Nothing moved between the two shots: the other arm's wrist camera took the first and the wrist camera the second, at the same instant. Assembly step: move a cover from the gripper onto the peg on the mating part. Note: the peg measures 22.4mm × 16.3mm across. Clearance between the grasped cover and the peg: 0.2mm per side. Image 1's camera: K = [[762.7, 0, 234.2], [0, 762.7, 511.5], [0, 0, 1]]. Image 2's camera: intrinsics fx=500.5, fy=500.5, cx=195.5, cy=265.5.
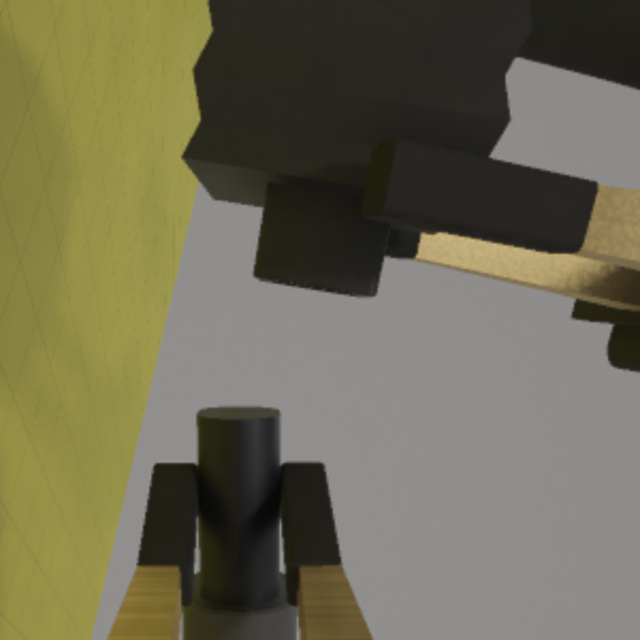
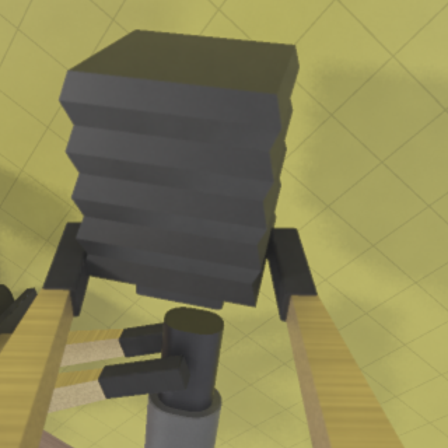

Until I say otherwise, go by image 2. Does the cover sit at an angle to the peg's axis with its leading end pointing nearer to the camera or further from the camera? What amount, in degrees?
9.1° further

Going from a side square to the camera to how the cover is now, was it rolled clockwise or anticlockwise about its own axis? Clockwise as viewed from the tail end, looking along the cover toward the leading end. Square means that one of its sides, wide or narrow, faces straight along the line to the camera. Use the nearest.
Clockwise

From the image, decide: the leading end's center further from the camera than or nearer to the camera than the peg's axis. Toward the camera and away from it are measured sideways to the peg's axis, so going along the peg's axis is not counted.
Nearer

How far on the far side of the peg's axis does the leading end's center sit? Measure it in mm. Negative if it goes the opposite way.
-13.5

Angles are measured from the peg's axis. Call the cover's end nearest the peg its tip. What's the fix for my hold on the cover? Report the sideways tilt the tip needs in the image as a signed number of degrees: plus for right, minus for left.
-3.1°

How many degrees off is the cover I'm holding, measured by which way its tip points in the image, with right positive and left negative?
3.1°

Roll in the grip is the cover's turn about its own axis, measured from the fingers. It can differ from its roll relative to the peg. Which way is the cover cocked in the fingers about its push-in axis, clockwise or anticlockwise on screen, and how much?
clockwise, 14.4°
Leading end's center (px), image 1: (312, 288)
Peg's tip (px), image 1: (238, 412)
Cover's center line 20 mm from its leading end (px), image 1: (333, 173)
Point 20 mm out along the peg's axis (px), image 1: (238, 307)
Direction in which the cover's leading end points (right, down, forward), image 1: [-0.16, 0.95, 0.27]
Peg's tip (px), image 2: (194, 320)
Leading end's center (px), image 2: (186, 282)
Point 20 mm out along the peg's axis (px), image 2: (199, 272)
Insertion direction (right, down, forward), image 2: [-0.10, 0.88, 0.46]
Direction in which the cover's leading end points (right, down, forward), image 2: [-0.04, 0.80, 0.60]
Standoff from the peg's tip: 23.3 mm
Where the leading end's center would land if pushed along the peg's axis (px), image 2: (180, 340)
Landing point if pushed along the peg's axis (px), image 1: (310, 413)
